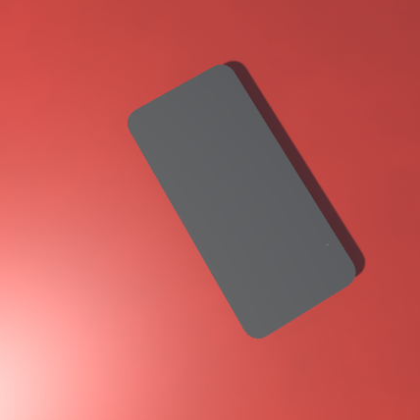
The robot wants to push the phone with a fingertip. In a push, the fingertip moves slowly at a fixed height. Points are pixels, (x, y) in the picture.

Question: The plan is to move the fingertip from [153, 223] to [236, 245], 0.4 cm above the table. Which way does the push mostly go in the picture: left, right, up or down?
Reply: right

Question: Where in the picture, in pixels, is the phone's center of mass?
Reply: [238, 196]

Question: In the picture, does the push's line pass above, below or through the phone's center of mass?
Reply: Below it

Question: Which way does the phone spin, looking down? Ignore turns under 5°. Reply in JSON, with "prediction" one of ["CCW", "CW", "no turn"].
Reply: {"prediction": "CCW"}
